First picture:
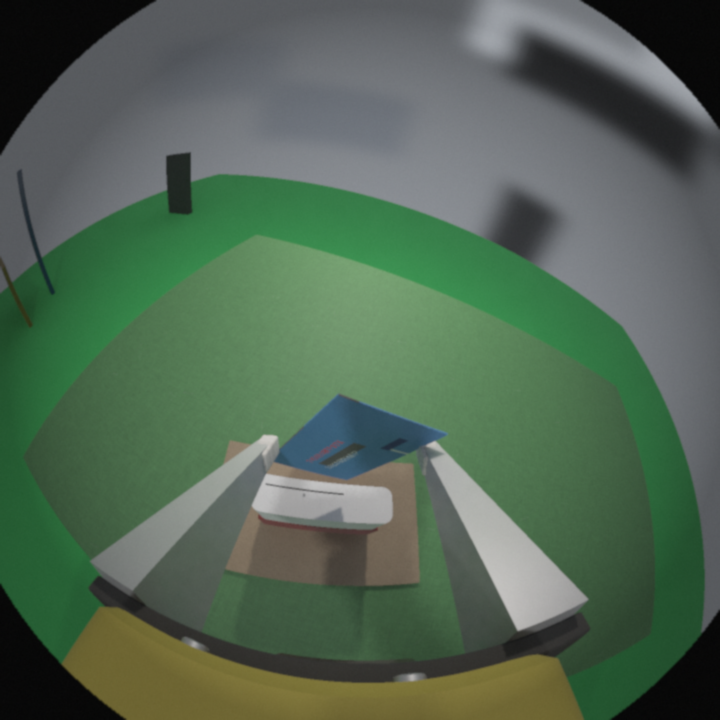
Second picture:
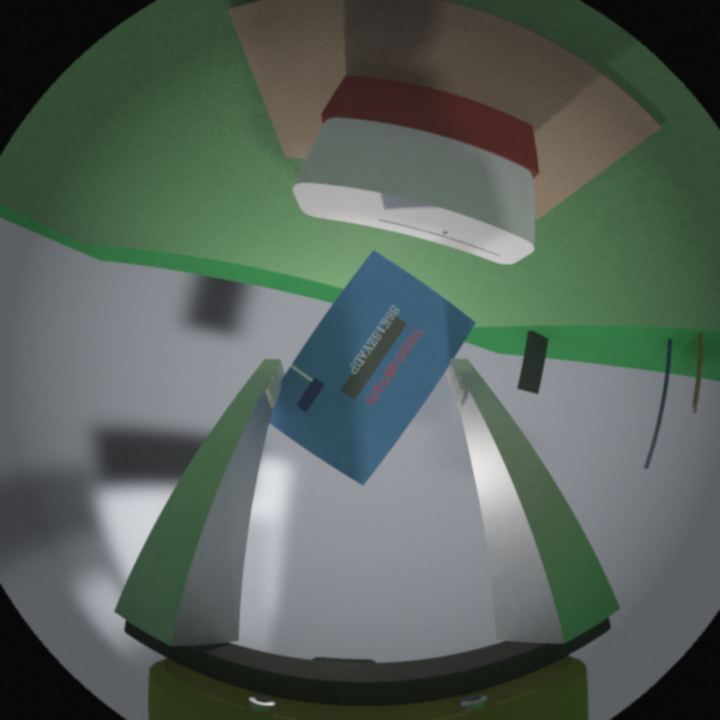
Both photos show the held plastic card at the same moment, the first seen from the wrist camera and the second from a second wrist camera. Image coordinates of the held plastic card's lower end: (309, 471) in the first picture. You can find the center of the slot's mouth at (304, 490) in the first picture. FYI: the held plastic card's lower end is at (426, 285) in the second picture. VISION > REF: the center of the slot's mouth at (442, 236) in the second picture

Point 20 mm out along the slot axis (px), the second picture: (435, 278)
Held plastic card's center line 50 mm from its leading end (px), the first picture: (351, 447)
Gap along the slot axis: 21 mm
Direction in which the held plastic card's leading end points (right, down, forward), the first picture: [-0.57, 0.52, 0.64]
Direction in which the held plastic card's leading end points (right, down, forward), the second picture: [0.57, -0.82, -0.01]
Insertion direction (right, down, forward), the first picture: [-0.22, 0.64, 0.74]

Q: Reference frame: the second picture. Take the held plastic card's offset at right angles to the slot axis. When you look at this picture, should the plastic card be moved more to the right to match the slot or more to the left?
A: right

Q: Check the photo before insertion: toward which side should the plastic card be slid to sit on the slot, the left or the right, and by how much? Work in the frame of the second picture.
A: The right, 3 mm

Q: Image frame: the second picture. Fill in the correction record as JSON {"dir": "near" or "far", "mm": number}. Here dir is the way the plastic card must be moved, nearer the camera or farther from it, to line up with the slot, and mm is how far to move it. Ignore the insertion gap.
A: {"dir": "near", "mm": 7}
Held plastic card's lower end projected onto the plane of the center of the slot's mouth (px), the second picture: (434, 241)
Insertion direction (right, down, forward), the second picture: [0.22, -0.97, -0.04]
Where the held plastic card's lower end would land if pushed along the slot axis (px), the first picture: (308, 480)

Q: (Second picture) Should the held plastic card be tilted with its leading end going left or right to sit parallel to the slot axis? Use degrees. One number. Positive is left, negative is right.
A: +21

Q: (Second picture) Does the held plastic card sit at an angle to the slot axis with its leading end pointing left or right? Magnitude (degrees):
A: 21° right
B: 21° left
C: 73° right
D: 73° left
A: A

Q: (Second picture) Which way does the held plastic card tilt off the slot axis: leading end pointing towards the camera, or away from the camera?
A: Away

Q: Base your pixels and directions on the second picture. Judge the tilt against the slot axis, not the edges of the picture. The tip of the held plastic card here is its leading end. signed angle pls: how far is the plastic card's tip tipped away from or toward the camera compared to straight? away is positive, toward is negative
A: +5°
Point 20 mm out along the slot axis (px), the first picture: (305, 482)

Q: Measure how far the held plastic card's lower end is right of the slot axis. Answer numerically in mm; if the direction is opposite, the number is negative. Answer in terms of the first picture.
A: +2

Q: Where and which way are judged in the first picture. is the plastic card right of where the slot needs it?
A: yes
